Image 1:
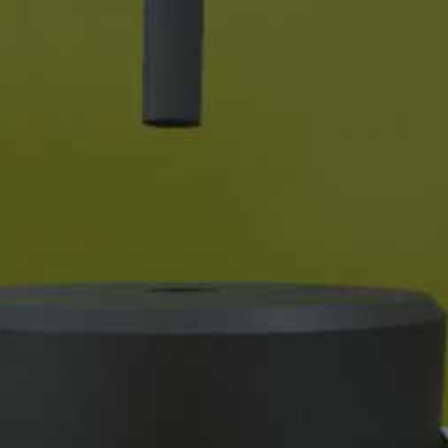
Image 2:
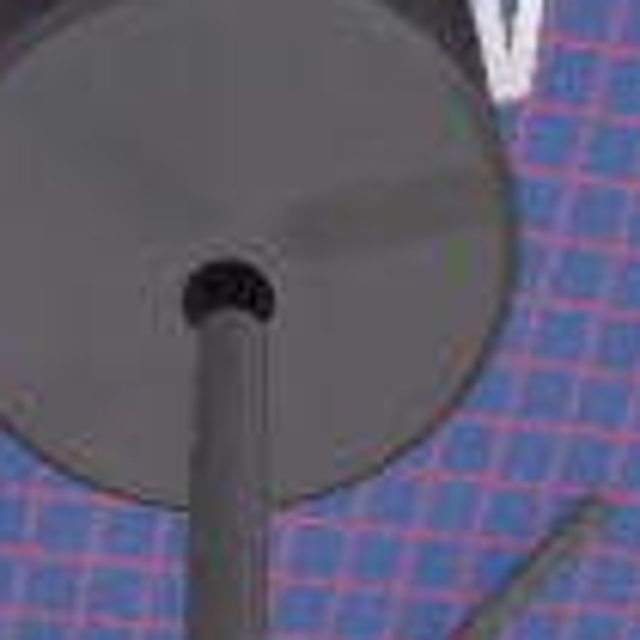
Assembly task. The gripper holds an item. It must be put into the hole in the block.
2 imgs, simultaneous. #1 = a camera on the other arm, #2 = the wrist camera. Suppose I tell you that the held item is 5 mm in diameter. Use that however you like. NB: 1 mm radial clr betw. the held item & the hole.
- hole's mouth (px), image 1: (183, 290)
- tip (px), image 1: (171, 123)
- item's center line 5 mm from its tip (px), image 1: (172, 61)
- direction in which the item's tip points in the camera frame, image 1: [-0.02, 0.99, 0.16]
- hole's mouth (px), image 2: (227, 301)
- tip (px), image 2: (230, 340)
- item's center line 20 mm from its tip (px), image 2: (228, 499)
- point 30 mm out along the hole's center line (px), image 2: (227, 500)
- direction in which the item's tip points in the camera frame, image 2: [0.01, -0.48, 0.88]
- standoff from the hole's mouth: 14 mm
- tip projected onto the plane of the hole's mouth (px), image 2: (230, 257)
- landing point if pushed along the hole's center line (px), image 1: (171, 292)

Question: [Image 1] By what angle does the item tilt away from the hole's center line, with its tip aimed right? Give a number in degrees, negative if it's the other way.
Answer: -1

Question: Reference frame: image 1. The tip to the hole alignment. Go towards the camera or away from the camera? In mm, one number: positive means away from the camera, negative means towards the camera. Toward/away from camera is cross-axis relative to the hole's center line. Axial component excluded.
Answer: 3

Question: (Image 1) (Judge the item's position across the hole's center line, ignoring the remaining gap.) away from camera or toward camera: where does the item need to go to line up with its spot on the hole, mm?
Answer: away from camera, 3 mm

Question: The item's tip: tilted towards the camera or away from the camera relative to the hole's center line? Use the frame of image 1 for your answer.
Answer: towards
